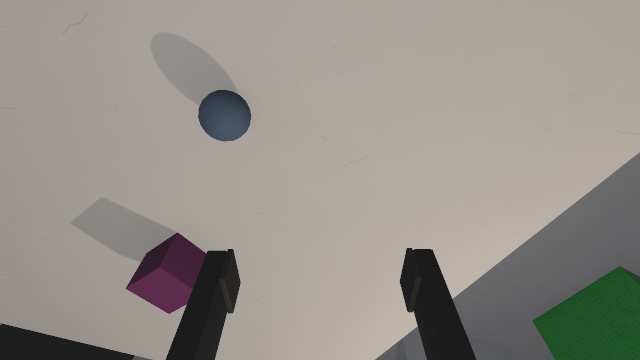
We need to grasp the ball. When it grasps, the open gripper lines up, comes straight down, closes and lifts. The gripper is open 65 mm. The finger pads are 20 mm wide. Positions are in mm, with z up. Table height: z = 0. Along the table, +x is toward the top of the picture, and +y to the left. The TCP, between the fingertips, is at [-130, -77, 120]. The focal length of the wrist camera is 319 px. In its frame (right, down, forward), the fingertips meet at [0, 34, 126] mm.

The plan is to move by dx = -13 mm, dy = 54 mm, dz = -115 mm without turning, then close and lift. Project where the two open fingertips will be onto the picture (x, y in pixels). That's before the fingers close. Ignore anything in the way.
[197, 151] and [288, 150]

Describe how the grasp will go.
The fingers miss it, and close on air.

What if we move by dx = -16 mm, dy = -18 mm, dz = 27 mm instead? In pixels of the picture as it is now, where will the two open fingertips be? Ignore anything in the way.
[280, 356] and [464, 354]

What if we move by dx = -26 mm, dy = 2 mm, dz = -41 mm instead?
[255, 239] and [375, 238]

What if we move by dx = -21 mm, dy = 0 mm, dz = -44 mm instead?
[260, 228] and [379, 227]

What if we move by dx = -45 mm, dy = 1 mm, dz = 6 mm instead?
[246, 343] and [389, 342]

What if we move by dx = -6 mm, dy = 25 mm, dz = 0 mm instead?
[179, 276] and [339, 275]

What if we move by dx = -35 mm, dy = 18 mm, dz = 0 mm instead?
[209, 318] and [351, 317]

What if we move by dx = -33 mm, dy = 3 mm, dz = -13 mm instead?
[246, 291] and [380, 290]

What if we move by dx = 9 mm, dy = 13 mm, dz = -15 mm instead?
[212, 222] and [367, 221]
